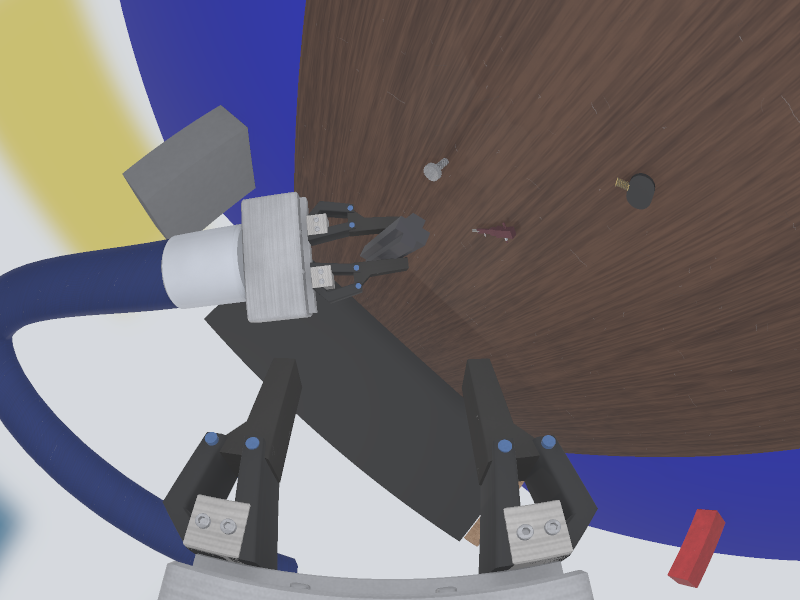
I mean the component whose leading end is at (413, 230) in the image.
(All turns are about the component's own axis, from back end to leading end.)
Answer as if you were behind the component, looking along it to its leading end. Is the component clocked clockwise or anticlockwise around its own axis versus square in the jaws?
anticlockwise
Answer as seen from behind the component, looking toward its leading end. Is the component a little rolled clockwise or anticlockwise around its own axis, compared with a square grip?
anticlockwise
